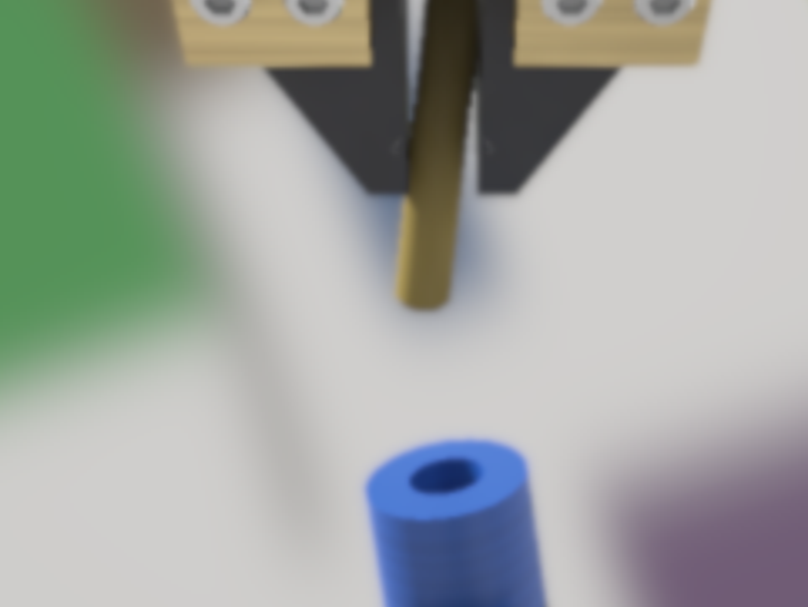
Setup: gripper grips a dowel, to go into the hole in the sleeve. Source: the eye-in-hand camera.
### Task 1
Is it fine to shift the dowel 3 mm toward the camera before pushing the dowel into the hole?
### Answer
No. Swing the dowel's tail end 14 degrees left and 5 degrees away from the camera, pivoting on its tip. Then make that move, and push it straight in.
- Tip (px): [421, 304]
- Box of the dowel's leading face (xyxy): [401, 297, 441, 312]
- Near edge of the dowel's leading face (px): [422, 312]
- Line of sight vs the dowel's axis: 69 degrees
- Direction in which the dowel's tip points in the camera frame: [-0.10, 0.98, 0.18]
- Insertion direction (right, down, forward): [0.14, 0.98, 0.12]
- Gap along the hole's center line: 21 mm
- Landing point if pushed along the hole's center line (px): [445, 462]
